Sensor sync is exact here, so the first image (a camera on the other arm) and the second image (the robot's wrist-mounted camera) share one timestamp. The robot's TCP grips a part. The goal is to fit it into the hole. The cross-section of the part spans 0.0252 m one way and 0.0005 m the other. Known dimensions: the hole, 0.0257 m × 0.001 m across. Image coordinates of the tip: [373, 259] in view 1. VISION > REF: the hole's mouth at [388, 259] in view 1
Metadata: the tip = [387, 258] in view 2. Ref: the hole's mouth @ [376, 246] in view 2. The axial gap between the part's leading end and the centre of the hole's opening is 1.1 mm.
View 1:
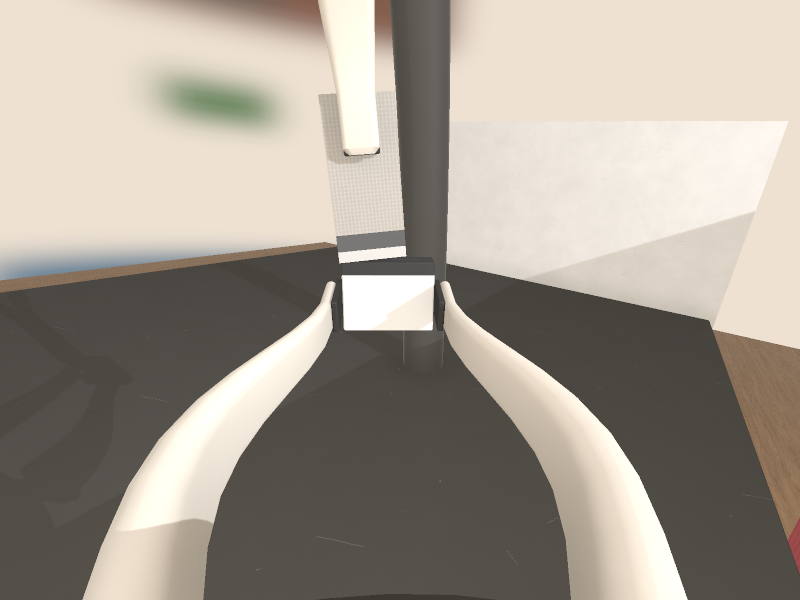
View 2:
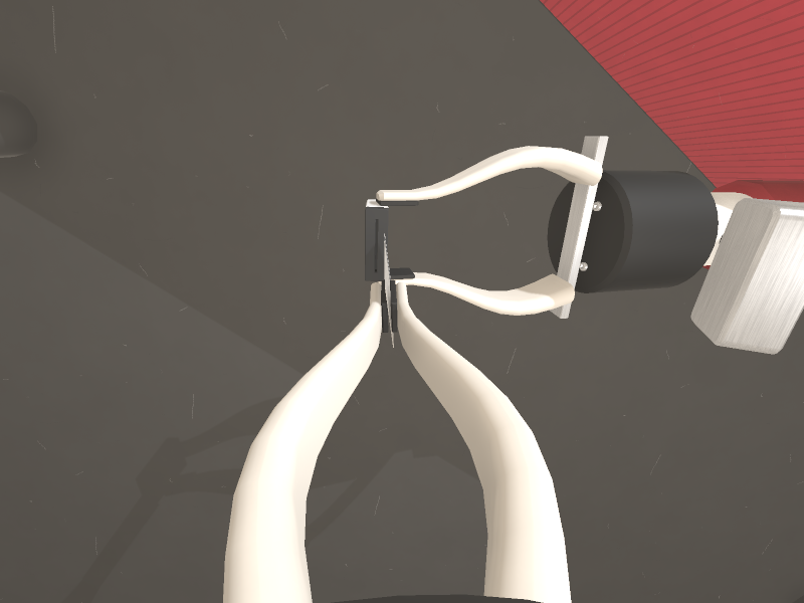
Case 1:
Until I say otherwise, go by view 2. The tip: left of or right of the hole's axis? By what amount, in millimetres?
right, 5 mm

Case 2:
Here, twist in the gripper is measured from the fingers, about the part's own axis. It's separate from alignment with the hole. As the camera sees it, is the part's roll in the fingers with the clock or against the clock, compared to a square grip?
against the clock

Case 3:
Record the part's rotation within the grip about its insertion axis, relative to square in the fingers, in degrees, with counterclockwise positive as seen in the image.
+5.0°

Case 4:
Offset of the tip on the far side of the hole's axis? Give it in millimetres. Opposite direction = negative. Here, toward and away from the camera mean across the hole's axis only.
6

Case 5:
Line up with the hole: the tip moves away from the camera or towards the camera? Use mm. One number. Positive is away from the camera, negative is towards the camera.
-6

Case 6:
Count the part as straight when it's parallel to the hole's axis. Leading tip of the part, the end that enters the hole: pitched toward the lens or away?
Toward the lens

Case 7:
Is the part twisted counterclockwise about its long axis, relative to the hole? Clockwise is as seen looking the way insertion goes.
yes

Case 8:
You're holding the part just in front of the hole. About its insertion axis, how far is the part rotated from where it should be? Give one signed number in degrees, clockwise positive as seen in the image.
-8.5°
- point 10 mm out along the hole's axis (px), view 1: [388, 233]
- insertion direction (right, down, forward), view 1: [-0.01, 0.95, 0.31]
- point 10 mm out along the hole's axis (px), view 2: [376, 252]
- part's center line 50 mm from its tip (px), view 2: [389, 309]
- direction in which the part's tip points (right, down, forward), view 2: [-0.05, -0.47, 0.88]
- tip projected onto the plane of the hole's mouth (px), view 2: [387, 258]
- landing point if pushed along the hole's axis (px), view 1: [373, 262]

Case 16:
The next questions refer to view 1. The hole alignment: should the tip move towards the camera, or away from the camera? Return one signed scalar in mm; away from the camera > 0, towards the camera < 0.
5

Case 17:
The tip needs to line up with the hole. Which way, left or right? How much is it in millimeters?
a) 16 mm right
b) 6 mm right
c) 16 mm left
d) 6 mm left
b

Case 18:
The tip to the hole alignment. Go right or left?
right
